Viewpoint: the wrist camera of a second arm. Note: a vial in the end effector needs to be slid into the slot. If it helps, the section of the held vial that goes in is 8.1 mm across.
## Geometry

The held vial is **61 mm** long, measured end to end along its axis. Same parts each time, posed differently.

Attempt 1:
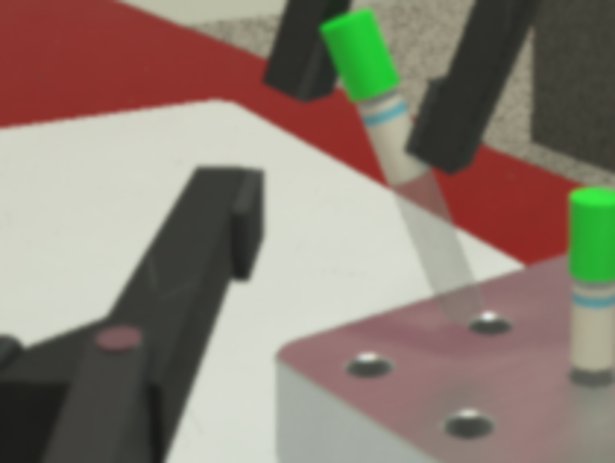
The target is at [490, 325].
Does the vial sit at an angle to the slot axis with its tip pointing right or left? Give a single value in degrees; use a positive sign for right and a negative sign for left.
+21
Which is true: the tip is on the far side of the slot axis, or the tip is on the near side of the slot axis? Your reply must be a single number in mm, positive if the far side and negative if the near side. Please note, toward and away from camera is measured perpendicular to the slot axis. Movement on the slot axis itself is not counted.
-13.2
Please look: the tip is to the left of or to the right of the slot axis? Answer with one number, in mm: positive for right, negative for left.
-4.4
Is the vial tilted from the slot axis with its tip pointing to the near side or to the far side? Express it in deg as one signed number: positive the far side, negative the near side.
-1

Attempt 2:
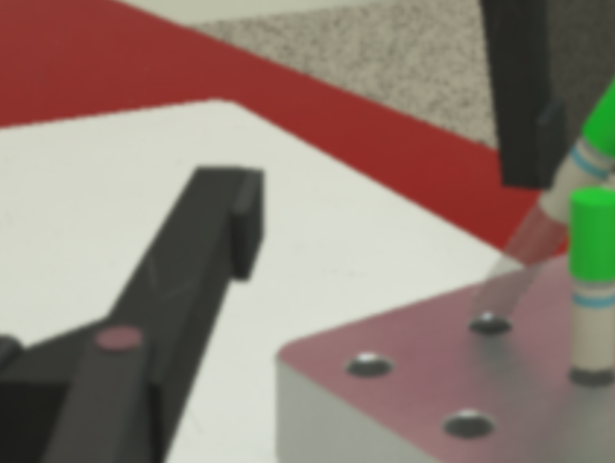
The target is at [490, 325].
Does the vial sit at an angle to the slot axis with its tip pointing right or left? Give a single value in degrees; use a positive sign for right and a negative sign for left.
-29
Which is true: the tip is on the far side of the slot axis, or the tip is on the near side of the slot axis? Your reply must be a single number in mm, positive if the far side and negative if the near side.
-0.2
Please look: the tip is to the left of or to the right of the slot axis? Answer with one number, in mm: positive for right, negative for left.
-2.1
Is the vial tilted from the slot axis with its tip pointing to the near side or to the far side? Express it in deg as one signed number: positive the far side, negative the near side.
+14

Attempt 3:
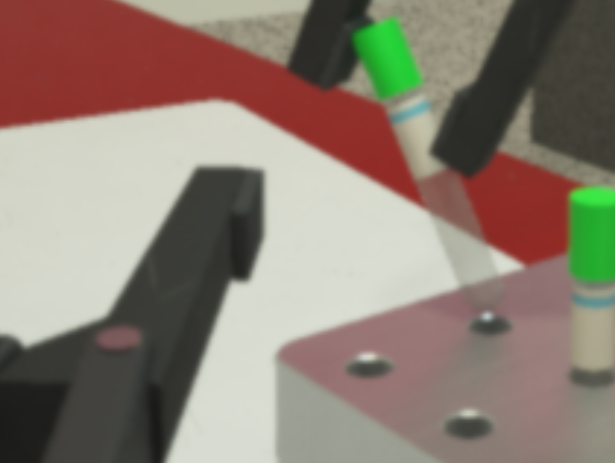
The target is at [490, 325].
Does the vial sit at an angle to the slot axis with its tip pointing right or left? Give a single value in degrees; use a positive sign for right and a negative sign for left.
+23
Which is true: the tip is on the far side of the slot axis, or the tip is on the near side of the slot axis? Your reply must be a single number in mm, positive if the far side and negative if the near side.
+1.4
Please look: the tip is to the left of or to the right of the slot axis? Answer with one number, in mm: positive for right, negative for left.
+0.2
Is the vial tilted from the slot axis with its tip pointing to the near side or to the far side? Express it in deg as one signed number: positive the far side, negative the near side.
-9

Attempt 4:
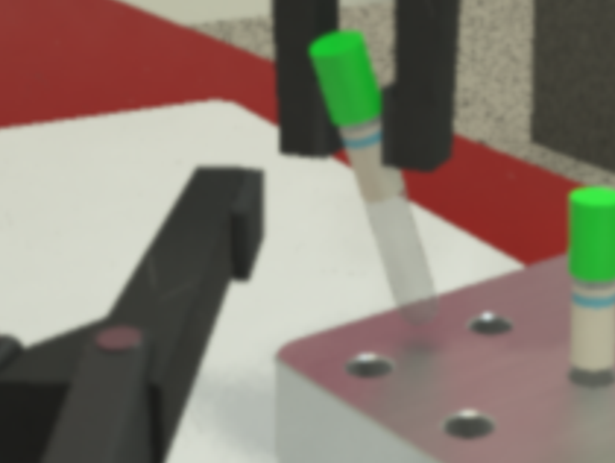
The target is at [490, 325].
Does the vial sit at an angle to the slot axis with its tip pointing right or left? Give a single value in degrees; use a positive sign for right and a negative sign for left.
+14
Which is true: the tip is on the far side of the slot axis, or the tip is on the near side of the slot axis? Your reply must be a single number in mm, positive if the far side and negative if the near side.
-2.6
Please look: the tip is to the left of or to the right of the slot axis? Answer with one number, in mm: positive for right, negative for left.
-13.3
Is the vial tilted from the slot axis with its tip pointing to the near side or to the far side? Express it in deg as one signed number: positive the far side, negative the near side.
+12

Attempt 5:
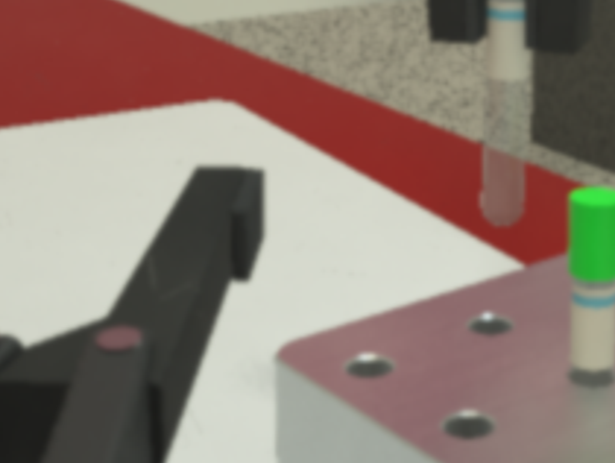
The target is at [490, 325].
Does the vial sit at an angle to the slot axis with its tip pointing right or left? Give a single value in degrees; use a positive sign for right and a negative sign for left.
-1
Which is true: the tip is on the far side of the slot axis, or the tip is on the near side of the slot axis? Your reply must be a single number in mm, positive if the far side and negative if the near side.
+2.0
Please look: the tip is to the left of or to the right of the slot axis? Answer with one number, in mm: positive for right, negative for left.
+2.0
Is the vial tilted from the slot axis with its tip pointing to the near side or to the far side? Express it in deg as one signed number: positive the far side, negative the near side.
0

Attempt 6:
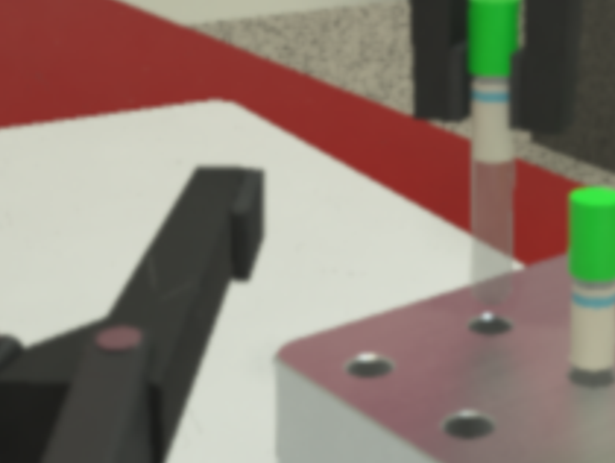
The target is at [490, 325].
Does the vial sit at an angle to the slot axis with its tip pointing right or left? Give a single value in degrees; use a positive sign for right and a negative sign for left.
0
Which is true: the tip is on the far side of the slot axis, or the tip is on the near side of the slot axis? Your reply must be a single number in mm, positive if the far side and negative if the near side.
0.0
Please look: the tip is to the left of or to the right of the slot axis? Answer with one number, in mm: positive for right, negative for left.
0.0
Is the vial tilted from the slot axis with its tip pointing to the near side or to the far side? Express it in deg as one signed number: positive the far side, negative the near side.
0

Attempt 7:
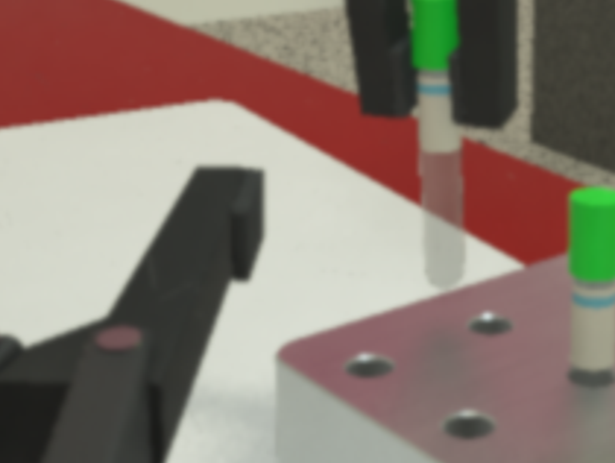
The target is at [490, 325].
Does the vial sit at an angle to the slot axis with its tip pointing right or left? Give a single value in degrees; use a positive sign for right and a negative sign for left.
+2
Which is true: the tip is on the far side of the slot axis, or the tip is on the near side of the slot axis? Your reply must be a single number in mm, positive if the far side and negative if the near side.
+7.6
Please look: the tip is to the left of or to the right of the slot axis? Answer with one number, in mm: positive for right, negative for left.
-9.2
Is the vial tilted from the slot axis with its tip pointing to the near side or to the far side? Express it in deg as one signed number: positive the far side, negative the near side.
+3

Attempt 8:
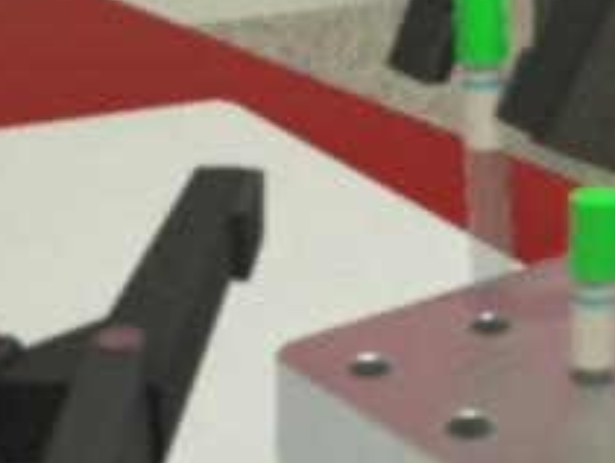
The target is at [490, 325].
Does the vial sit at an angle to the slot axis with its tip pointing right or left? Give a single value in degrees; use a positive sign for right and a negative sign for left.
+3
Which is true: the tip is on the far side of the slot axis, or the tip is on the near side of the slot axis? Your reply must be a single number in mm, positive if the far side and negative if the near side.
+1.3
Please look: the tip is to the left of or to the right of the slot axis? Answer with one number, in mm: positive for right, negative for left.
+0.4
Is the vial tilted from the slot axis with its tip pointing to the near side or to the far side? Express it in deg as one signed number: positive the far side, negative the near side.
-1
